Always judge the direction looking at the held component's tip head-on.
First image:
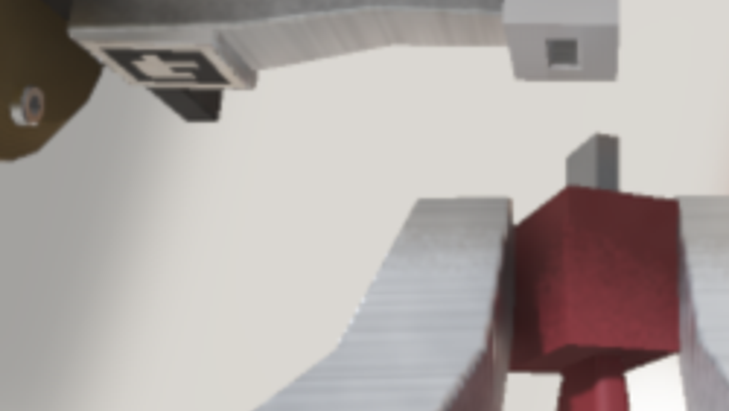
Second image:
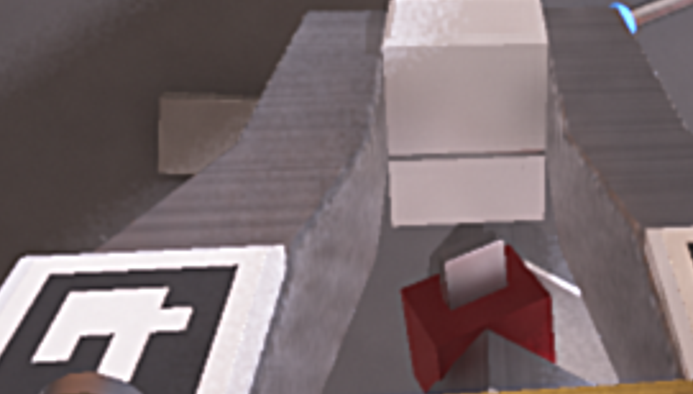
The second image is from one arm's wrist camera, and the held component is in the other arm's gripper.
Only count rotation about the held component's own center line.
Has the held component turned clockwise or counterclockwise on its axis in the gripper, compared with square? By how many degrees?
Counterclockwise, 24.1°

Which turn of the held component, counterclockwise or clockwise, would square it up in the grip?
Clockwise
